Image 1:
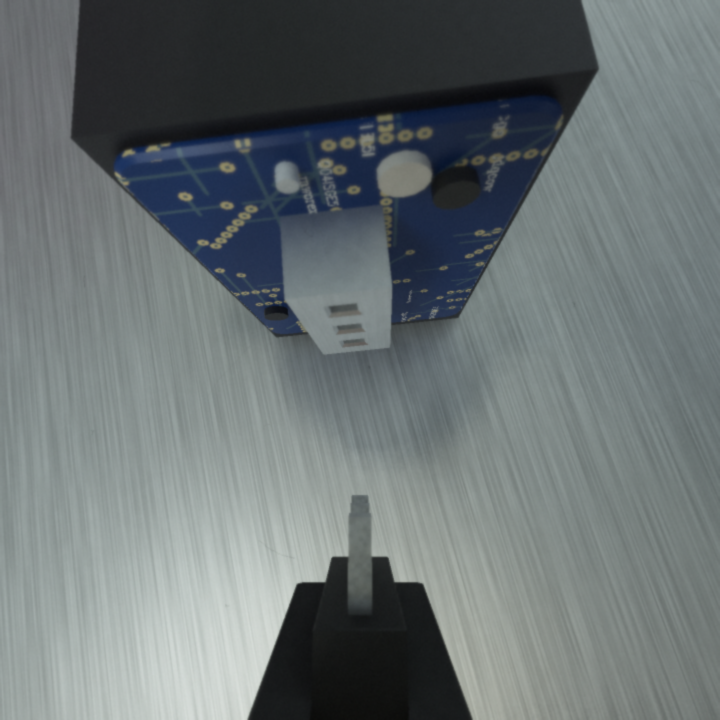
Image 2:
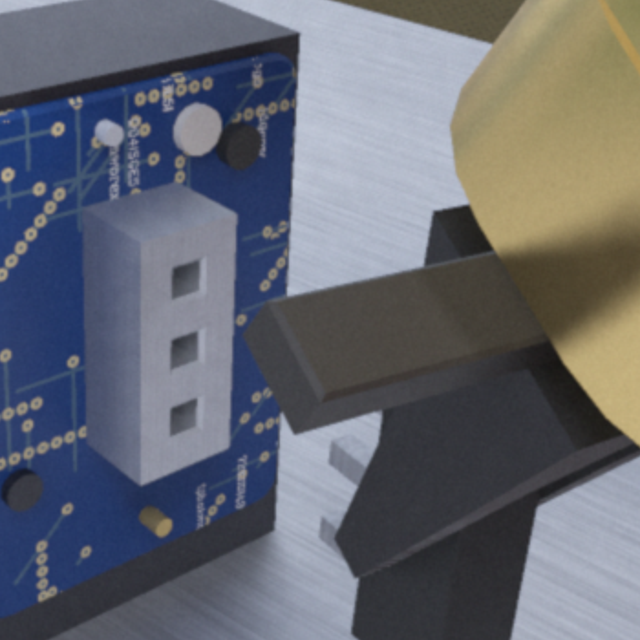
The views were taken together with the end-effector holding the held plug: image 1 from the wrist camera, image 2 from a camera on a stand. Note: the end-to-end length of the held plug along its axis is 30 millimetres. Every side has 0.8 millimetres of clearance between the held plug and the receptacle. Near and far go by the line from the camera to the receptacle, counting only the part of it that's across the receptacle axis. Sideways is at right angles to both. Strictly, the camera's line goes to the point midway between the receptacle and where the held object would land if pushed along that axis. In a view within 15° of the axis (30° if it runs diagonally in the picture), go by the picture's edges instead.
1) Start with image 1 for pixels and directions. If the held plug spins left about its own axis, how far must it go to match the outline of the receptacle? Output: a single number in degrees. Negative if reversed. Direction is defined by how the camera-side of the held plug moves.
4
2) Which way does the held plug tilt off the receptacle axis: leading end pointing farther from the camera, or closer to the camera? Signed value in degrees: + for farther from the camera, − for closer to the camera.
0
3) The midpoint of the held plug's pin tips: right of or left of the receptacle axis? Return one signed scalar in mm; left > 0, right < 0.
1.0
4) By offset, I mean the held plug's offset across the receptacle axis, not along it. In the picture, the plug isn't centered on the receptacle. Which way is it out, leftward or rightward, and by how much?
Leftward, 1.0 mm
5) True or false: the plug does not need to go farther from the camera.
False
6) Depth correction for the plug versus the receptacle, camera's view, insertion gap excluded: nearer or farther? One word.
farther
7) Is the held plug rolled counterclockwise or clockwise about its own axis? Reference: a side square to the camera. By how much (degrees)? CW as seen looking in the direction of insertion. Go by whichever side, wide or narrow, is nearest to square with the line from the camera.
0°
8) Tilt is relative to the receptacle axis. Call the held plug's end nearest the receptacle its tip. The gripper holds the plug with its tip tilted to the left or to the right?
The tip is tilted to the right.
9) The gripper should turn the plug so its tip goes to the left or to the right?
So the tip goes to the left.
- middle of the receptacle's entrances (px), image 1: (349, 329)
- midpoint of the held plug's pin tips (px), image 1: (360, 504)
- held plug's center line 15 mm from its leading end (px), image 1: (360, 590)
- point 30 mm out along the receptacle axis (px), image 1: (362, 476)
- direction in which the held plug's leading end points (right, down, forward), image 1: [0.00, -0.98, 0.20]
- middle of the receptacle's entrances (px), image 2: (187, 352)
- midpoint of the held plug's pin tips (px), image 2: (340, 448)
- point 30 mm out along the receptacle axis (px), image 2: (319, 439)
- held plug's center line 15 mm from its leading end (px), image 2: (411, 504)
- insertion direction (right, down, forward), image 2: [-0.66, -0.36, 0.67]
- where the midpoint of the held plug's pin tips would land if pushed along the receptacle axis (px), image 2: (183, 345)
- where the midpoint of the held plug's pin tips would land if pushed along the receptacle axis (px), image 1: (344, 327)
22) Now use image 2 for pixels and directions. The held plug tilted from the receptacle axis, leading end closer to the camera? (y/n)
no
